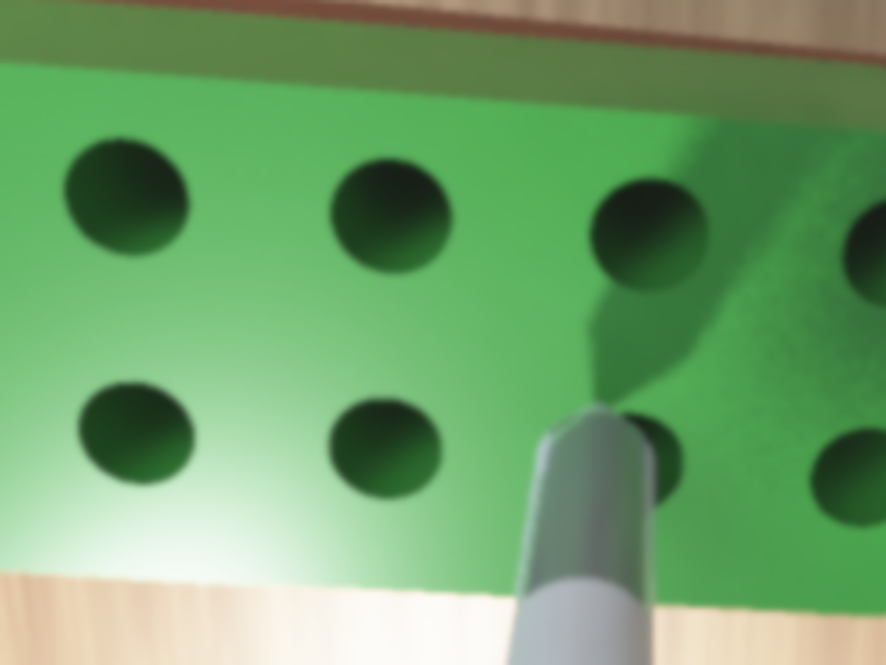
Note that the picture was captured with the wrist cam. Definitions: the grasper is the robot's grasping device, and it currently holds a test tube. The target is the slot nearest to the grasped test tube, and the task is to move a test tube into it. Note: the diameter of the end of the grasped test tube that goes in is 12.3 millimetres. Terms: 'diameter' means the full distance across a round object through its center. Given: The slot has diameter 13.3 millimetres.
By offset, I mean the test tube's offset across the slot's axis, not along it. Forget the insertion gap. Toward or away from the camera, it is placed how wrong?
Too much toward the camera
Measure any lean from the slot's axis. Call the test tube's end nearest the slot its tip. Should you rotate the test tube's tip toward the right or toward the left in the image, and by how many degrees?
Toward the left, 2°
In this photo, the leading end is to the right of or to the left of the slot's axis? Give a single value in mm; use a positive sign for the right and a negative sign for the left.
-3.2
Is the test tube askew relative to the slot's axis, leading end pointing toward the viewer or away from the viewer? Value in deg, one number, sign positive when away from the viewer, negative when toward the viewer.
-2
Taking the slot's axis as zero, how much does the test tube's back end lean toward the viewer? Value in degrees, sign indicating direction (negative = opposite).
-2
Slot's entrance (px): (628, 463)
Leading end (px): (598, 414)
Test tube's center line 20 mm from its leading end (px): (591, 510)
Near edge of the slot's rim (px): (627, 412)
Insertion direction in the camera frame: [-0.04, -0.33, 0.94]
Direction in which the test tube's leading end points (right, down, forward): [0.00, -0.37, 0.93]
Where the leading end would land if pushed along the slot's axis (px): (598, 407)
